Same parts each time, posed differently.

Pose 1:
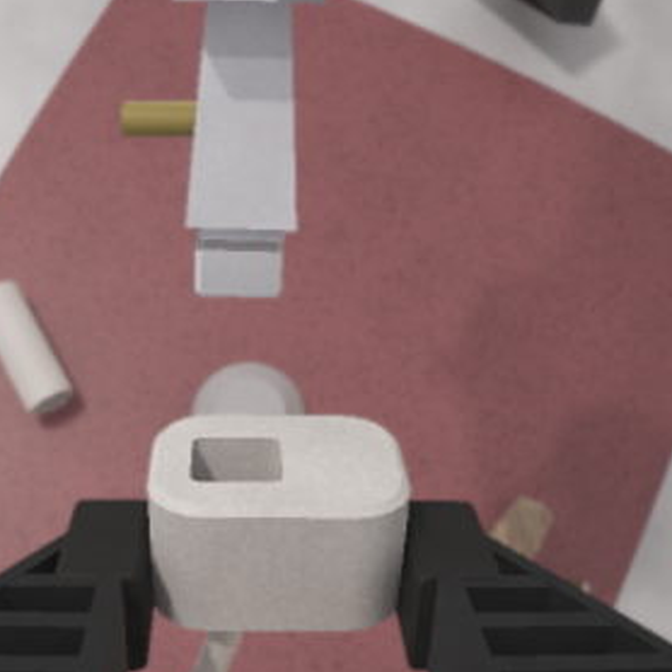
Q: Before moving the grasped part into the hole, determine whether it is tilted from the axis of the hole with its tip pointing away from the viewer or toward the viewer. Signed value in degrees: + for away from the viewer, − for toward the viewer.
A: -2

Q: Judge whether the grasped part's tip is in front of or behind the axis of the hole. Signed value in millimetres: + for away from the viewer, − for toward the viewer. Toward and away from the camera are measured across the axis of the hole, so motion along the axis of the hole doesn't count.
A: 10.2

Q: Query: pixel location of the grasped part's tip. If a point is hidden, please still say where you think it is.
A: (237, 284)

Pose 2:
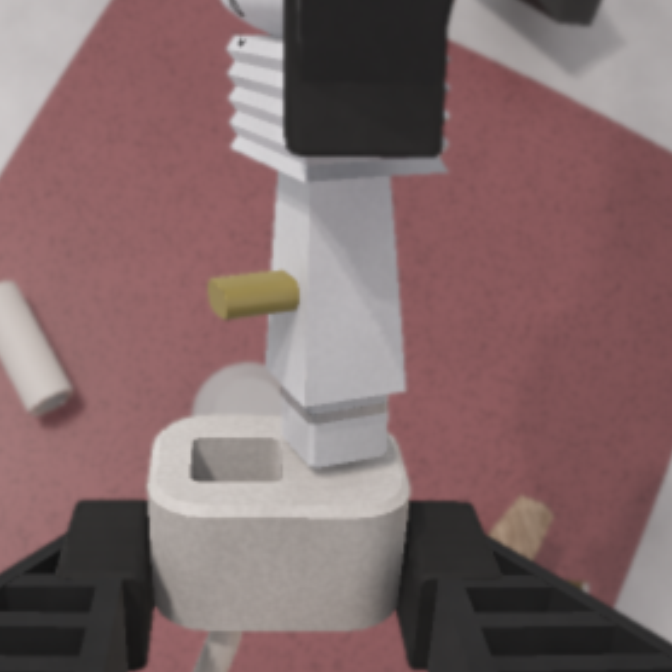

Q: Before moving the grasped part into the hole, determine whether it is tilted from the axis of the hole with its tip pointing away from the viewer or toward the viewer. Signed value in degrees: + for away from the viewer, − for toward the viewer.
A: -2

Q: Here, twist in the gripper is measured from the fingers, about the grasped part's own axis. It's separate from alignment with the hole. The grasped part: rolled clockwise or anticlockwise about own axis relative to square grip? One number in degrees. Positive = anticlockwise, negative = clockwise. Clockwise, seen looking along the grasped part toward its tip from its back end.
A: 18

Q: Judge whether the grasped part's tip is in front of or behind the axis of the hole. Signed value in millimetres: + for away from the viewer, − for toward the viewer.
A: 1.2

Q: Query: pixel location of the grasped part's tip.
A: (333, 445)

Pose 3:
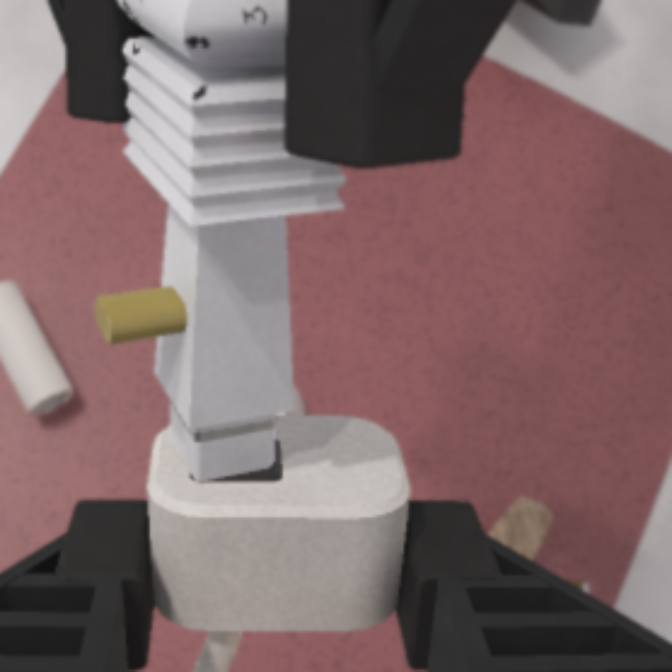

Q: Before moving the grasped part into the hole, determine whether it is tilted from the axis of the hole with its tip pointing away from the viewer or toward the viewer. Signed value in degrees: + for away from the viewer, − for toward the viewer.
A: 6

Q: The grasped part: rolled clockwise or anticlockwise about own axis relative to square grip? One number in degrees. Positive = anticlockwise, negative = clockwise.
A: -20

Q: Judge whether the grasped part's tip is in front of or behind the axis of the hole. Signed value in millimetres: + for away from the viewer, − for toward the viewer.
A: 0.2

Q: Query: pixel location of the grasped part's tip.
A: (221, 452)
